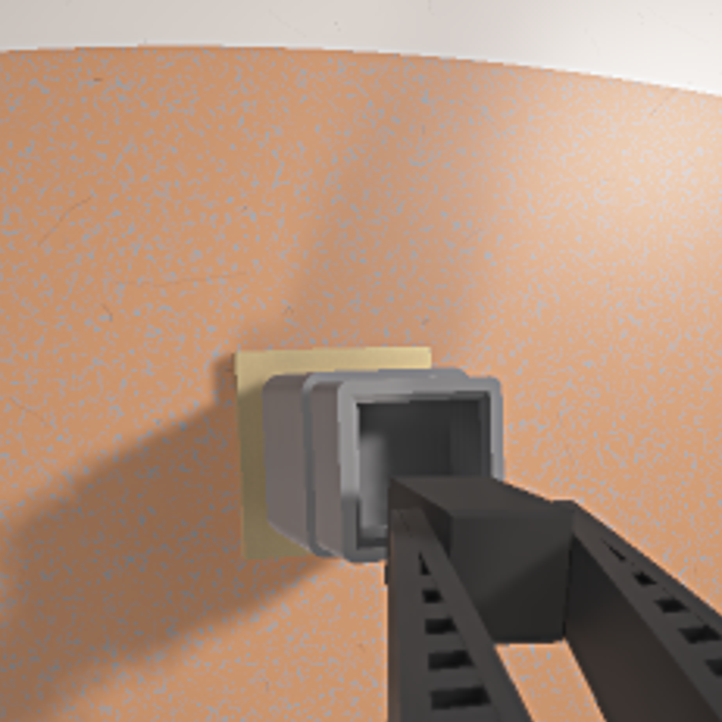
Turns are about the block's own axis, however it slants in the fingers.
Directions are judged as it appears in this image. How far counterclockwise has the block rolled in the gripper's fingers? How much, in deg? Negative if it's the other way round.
-3

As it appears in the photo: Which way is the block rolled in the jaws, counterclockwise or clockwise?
Clockwise

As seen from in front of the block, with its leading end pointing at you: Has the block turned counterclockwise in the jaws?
Yes

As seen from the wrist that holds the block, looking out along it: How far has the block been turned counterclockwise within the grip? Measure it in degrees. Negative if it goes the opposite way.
-3
